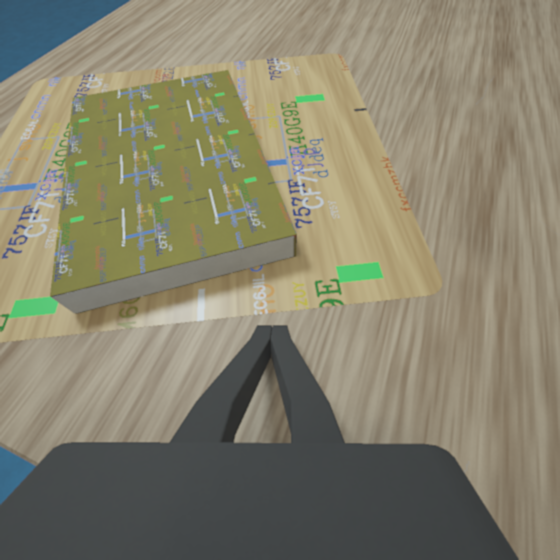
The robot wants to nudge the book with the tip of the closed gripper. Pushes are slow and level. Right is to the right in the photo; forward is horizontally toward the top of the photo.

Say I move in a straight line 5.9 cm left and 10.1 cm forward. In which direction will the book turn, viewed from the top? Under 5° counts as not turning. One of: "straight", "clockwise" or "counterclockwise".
straight
